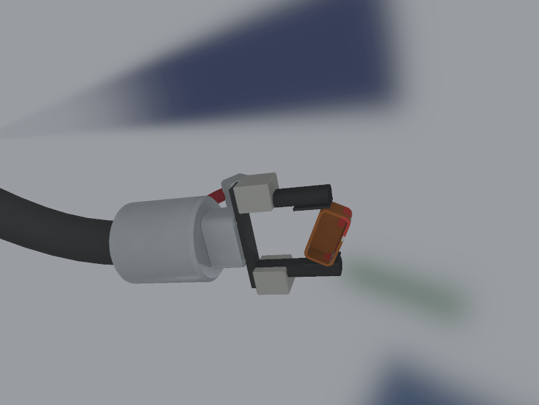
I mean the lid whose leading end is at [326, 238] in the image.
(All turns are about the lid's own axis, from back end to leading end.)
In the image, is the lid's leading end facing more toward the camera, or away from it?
Toward
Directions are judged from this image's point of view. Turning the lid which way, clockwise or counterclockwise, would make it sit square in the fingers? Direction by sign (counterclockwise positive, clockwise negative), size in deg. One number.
28
